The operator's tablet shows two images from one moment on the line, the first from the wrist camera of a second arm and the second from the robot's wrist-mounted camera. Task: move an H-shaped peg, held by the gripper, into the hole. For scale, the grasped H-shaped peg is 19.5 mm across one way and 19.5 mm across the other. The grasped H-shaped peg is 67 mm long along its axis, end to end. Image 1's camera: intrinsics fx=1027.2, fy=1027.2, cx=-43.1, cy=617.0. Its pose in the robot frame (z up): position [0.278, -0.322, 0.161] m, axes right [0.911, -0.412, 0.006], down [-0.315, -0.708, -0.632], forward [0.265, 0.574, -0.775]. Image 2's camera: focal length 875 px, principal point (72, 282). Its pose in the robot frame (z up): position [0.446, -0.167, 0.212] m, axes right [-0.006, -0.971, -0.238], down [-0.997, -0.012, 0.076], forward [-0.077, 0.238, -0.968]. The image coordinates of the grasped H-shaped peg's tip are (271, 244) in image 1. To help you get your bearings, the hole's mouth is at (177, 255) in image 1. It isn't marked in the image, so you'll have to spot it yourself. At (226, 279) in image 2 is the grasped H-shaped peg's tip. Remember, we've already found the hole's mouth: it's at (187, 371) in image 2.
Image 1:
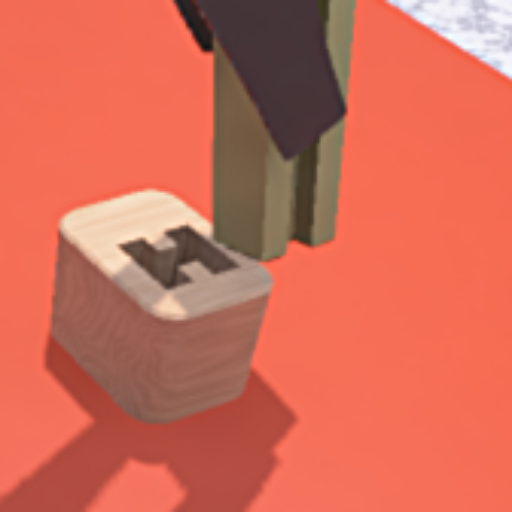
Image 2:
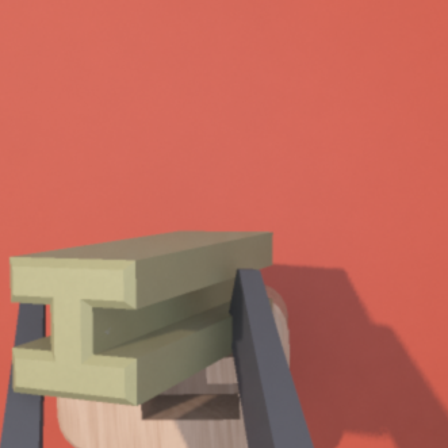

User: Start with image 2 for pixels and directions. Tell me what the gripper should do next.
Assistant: Swing the H-shaped peg's tail end 15° right and 2° up in the image, pivoting on its tip. Roll it 3° counterclockwise, as seen from its tail end. Shift the H-shaped peg 8 mm left and 20 mm down in the image. Then slide it straight in.
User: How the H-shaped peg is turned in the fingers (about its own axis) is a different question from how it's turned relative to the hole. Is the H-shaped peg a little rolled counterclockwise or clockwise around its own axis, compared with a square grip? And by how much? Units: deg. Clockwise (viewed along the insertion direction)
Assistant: 1° counterclockwise
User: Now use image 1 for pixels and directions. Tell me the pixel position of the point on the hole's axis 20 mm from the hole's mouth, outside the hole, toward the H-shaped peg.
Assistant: (193, 172)
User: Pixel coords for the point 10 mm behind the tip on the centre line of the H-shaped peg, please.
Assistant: (273, 199)
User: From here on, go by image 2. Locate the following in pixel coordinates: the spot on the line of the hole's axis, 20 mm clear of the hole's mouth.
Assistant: (175, 389)
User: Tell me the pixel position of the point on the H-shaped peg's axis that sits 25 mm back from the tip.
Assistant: (180, 294)
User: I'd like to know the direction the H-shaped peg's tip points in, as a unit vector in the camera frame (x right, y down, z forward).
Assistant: [0.48, -0.11, 0.87]
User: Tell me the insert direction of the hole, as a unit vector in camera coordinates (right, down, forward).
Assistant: [0.24, -0.08, 0.97]
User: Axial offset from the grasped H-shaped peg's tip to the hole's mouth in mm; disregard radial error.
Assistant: 3 mm
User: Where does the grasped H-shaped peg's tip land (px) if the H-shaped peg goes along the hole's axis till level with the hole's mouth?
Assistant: (227, 278)
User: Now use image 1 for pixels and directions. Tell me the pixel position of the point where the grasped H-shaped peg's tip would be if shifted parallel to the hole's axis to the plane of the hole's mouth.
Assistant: (268, 254)
